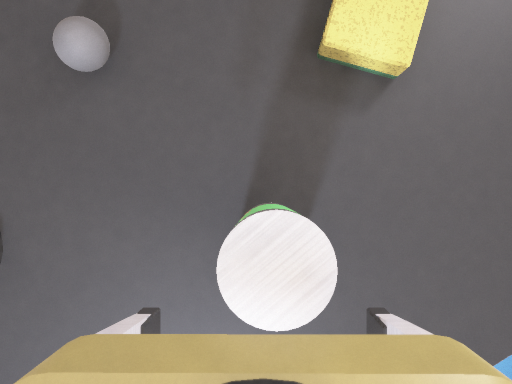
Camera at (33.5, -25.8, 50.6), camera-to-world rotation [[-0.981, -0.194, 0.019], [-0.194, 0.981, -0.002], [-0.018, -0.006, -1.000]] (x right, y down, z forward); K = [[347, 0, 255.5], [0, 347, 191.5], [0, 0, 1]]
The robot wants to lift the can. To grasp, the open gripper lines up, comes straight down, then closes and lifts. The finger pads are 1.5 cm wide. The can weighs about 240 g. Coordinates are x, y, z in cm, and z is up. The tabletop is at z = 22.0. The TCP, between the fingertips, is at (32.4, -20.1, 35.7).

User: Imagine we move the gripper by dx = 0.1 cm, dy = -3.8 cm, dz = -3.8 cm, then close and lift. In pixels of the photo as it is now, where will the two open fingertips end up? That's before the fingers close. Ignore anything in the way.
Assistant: (192, 230) and (356, 230)

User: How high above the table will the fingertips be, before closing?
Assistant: 9.9 cm

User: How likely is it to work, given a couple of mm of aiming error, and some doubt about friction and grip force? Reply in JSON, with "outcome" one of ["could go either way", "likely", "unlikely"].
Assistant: {"outcome": "likely"}

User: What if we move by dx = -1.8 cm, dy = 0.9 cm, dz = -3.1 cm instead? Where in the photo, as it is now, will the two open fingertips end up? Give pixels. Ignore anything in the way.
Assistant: (207, 328) and (378, 329)

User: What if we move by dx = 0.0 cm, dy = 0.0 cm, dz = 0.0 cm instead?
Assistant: (161, 328) and (366, 328)

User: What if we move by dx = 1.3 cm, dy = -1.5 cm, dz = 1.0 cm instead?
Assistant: (130, 295) and (350, 295)

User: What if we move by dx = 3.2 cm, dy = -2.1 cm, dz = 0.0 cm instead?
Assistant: (97, 265) and (300, 265)
